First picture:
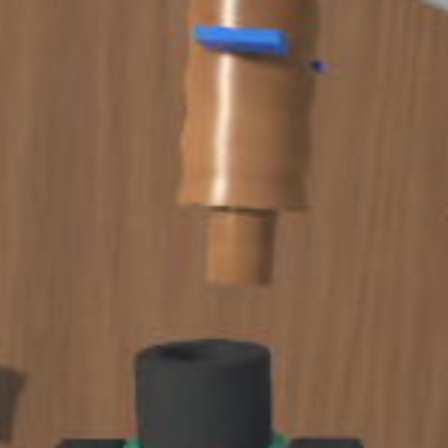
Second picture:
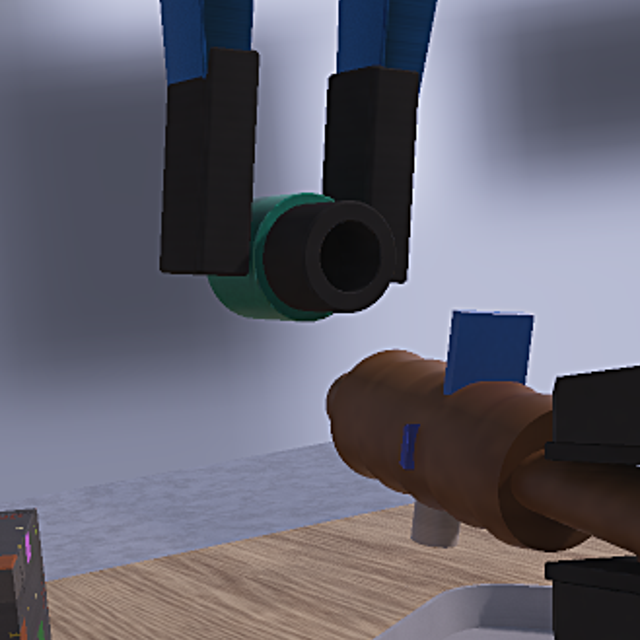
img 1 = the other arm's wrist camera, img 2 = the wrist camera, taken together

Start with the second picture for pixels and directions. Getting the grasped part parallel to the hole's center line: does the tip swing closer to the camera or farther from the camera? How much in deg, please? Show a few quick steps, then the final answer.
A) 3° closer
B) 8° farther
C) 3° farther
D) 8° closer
If it were straight, the grasped part would be seen about 34° from end-on
It's seen about 31° from end-on
Its back end leans 34 - 31 = 3° closer to the camera, so its tip points farther from the camera
Final answer: A

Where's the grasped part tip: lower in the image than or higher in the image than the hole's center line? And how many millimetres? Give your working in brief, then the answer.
Tip at (352, 401), hole at (351, 256)
Gap along the axis ≈ 4.7 mm
Pushed straight in, it lands at (332, 398)
Its miss has a component of 142.0 px down in the image
Scale that way ≈ 7.58 px/mm
Offset = 142.0 / 7.58 = 18.7 mm
Final answer: 18.7 mm lower

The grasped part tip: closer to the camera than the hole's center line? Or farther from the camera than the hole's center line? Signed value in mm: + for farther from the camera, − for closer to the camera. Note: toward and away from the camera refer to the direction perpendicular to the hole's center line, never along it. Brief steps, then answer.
The second picture: tip at (352, 401), hole at (351, 256)
The first picture: tip at (240, 283), hole at (202, 351)
Let g be the gap along the axis, d the offset away from the second picture's camera, and s the offset downward in the second picture
s ≈ 18.7 mm
In the second picture it looks 0.2 mm out along the axis: 0.56 g + 0.83 d - 0.08 s = 0.2
In the first picture it looks 8.1 mm out along the axis: 0.98 g + 0.04 d + 0.19 s = 8.1
Solving: g = 4.7 mm, d = -1.1 mm
Final answer: -1.1

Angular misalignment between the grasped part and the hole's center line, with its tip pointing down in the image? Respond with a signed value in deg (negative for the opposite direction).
-6
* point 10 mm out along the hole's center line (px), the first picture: (199, 260)
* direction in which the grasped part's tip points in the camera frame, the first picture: [-0.06, 1.00, 0.06]
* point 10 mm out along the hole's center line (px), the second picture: (396, 256)
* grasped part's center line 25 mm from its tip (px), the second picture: (462, 442)
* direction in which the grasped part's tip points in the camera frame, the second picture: [-0.33, -0.19, 0.92]
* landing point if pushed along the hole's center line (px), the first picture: (241, 321)

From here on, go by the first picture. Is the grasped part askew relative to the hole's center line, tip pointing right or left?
left

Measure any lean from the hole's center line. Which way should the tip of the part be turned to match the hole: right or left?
Right
